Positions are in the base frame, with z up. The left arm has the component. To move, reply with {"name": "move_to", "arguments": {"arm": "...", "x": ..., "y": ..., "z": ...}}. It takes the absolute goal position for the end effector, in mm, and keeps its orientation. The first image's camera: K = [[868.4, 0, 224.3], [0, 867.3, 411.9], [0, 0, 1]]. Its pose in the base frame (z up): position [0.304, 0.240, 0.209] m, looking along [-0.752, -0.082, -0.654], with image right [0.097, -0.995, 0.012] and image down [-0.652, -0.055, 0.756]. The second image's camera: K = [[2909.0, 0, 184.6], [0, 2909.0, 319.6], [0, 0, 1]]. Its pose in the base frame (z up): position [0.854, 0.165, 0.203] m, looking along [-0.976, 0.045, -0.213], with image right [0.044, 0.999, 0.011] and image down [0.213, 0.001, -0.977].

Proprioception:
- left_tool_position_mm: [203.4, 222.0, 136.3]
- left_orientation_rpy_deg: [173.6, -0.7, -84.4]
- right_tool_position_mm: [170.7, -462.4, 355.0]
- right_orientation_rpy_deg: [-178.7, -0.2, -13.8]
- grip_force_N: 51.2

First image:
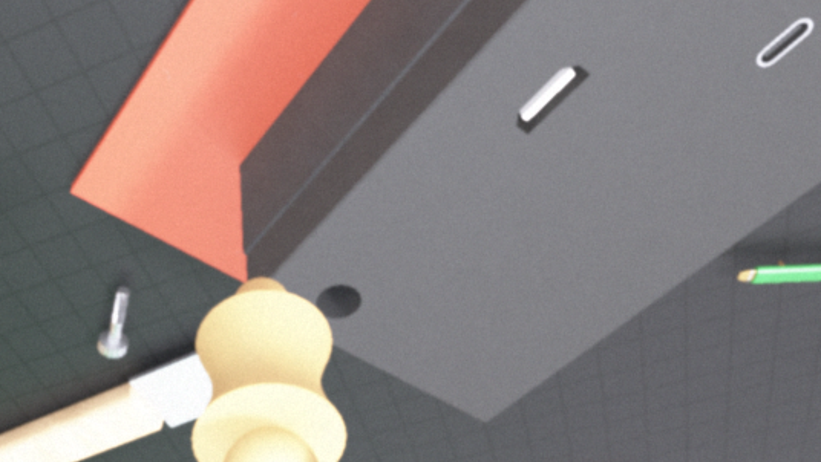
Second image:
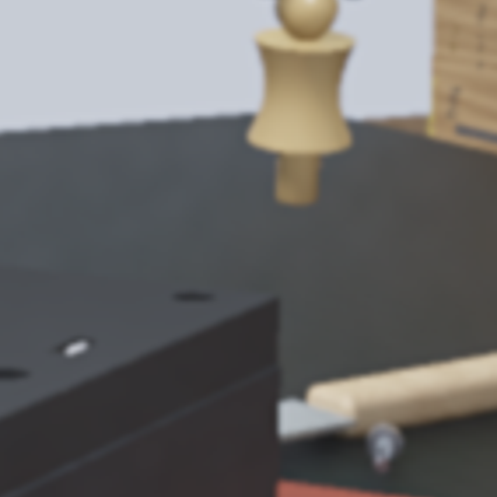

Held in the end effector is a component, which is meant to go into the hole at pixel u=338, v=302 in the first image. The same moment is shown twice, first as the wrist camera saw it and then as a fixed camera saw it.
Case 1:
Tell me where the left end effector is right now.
[203.4, 222.0, 136.3]
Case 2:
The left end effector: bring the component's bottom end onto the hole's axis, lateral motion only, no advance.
{"name": "move_to", "arguments": {"arm": "left", "x": 179.1, "y": 199.8, "z": 136.3}}
